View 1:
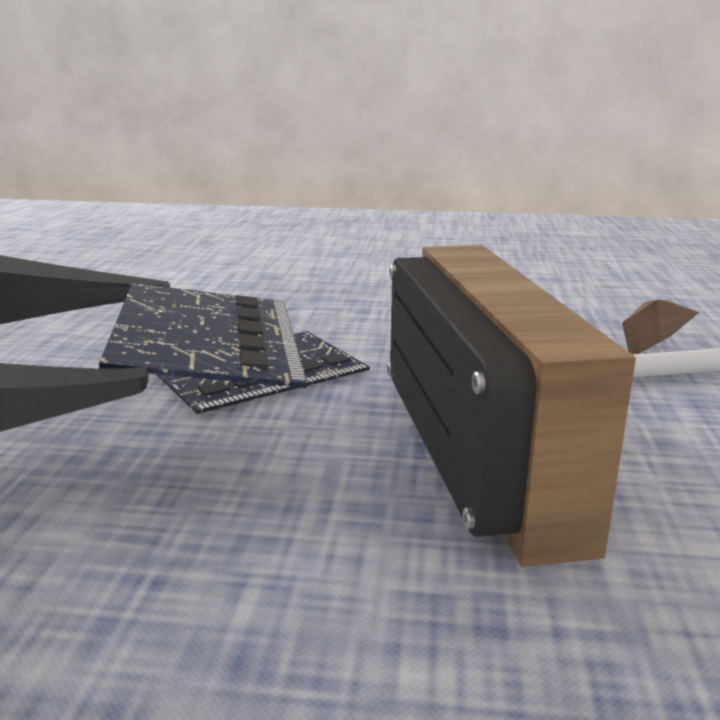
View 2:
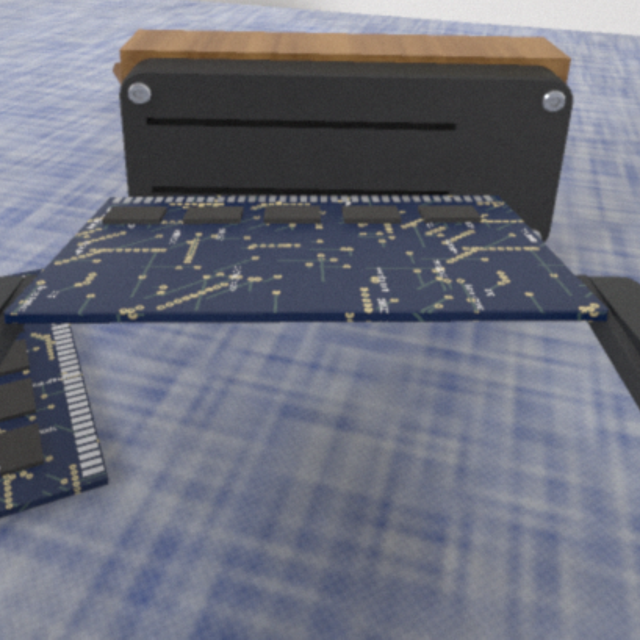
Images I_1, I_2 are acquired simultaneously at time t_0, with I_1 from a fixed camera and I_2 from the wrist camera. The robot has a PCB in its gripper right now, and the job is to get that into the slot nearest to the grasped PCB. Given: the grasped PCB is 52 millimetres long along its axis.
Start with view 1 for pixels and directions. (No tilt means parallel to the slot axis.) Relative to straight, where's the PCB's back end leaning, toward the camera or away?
It's leaning toward the camera.
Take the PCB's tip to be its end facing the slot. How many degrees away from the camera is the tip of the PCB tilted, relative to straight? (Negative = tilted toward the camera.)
4°
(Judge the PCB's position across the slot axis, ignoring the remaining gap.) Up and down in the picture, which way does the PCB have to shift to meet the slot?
Up
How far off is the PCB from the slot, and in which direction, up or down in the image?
1.2 mm down
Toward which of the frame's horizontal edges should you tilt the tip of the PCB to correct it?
Toward the top edge
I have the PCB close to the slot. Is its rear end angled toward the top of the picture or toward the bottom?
Top
